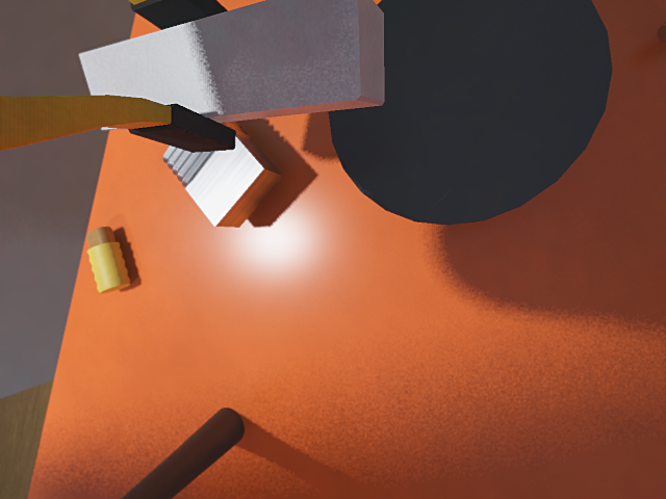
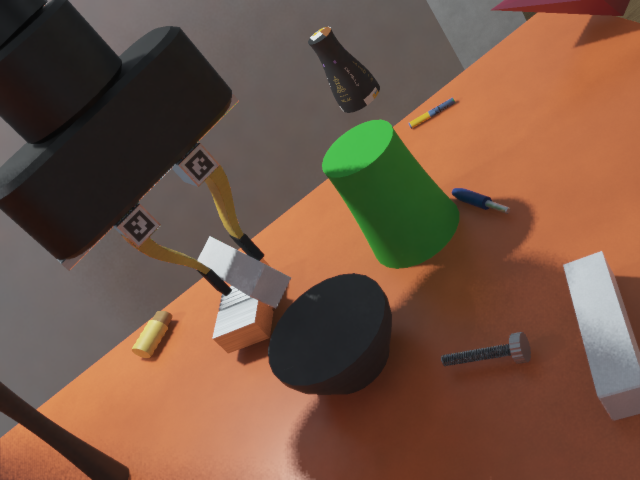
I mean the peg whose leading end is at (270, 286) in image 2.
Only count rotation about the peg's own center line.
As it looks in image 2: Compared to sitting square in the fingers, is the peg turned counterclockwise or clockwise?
Counterclockwise
